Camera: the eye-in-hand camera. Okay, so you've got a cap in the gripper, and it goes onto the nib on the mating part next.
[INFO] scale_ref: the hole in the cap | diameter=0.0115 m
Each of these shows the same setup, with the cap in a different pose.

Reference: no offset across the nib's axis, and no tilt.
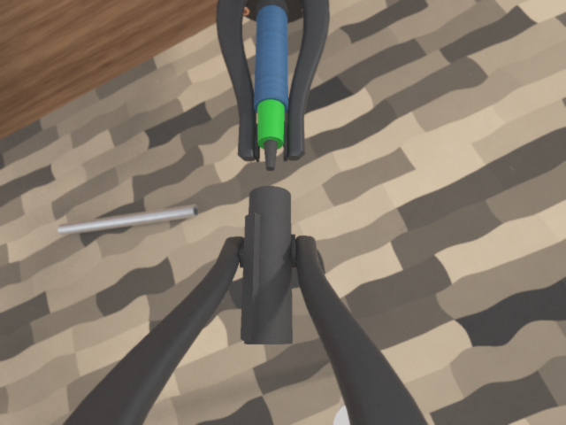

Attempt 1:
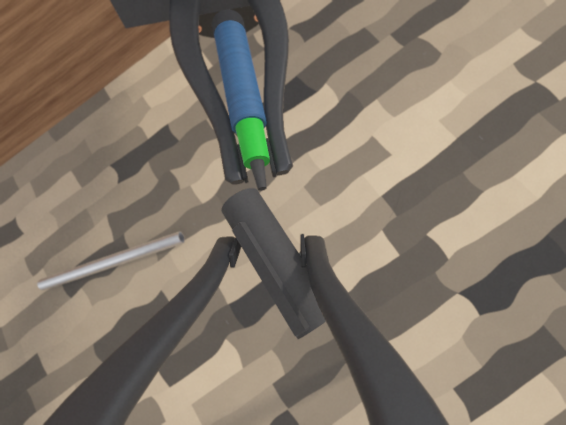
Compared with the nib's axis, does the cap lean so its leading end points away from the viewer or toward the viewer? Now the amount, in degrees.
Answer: 0 deg

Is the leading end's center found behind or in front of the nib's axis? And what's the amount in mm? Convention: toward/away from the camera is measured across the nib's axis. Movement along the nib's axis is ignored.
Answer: Behind, 1.0 mm

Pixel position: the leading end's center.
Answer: (239, 200)

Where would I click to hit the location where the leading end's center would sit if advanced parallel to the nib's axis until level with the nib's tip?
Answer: (238, 194)

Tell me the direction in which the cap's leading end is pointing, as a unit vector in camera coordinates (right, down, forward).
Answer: [-0.53, -0.80, 0.29]

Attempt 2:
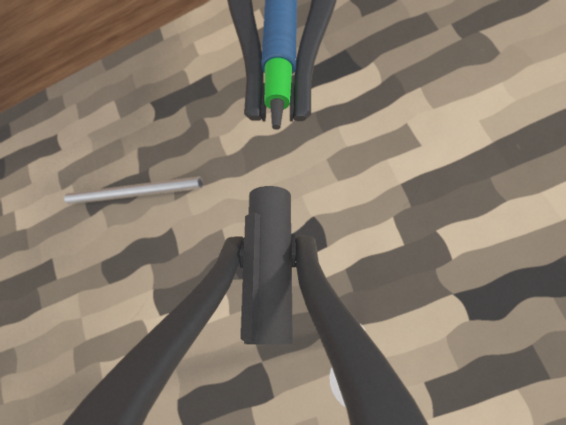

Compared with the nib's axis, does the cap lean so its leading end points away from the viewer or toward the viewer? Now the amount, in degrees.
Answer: Away, 2 deg

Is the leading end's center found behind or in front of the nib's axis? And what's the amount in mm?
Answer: Behind, 3.6 mm

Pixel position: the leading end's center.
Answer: (270, 194)

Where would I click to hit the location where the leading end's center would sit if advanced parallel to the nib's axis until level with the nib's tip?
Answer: (272, 132)

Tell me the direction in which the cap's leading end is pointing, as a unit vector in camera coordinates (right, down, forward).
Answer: [-0.01, -0.94, 0.34]

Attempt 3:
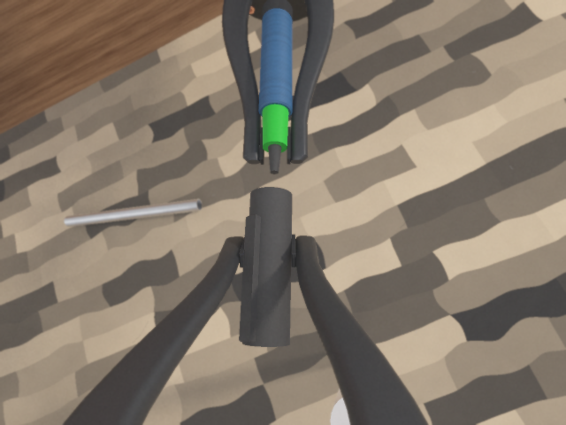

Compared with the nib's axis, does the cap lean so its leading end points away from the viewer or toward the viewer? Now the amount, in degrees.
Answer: Toward, 2 deg

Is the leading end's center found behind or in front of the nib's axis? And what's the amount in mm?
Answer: In front, 5.7 mm

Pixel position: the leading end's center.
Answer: (271, 194)

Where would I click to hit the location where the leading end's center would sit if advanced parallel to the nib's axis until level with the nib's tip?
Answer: (272, 165)

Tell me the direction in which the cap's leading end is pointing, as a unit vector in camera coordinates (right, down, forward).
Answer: [0.02, -0.96, 0.27]

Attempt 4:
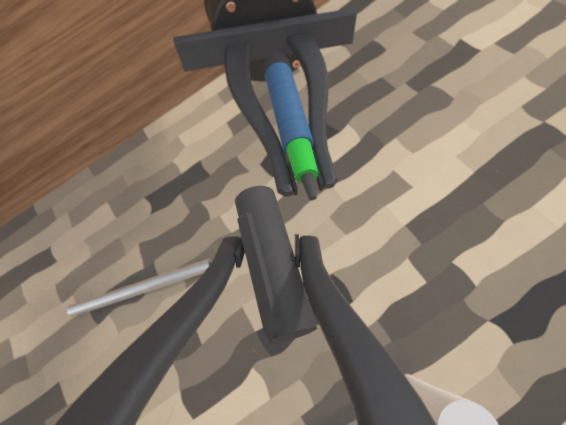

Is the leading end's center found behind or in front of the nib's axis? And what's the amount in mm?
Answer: In front, 11.4 mm

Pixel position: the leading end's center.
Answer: (254, 197)

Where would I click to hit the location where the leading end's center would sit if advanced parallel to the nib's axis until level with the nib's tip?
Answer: (254, 195)

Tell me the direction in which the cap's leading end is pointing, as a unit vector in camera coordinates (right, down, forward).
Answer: [-0.27, -0.84, 0.47]

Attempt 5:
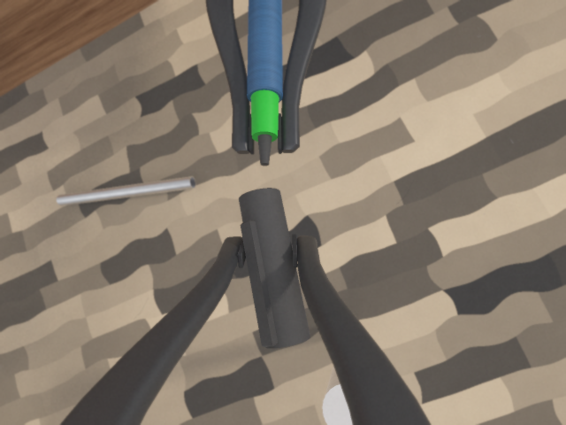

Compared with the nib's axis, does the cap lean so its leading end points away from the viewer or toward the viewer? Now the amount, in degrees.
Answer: Away, 1 deg

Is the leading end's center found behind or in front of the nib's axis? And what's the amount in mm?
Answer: In front, 3.0 mm

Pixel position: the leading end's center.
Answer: (259, 194)

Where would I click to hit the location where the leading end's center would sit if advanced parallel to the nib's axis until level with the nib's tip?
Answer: (259, 161)

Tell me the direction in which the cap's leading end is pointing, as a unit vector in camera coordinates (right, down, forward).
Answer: [-0.20, -0.96, 0.20]

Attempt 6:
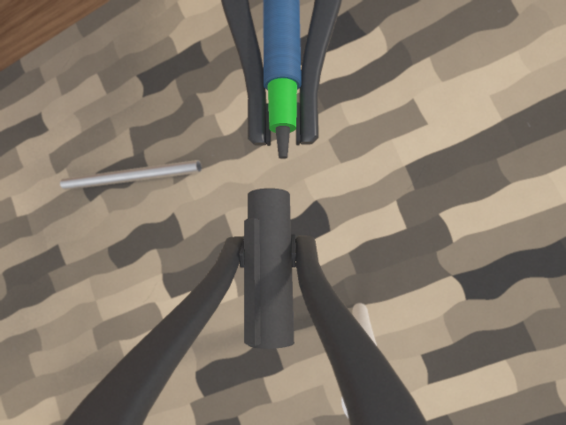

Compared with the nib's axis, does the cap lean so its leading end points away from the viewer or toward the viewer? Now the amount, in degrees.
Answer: Away, 4 deg

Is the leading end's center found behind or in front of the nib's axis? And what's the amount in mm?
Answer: Behind, 0.5 mm

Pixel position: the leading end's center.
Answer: (268, 193)

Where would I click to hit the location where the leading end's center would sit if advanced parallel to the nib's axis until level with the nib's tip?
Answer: (268, 158)

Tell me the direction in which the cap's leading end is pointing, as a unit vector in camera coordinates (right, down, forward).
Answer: [-0.02, -0.98, 0.20]

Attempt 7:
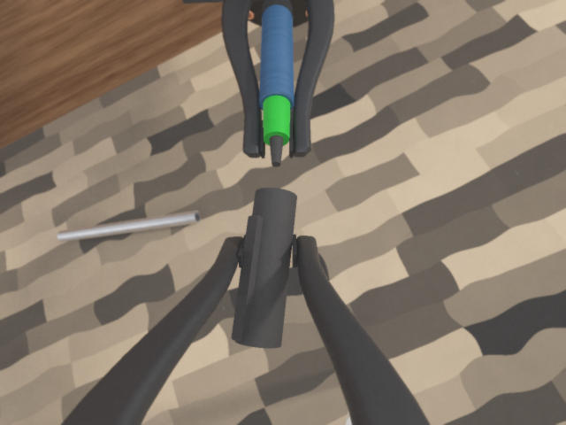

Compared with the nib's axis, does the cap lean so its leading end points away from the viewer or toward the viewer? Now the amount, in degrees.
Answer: Toward, 10 deg

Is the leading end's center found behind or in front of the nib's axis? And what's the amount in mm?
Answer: Behind, 1.5 mm

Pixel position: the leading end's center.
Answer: (276, 194)

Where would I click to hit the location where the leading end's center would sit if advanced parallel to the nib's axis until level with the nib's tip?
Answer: (276, 166)

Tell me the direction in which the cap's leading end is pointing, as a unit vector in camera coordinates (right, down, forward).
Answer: [0.11, -0.97, 0.22]
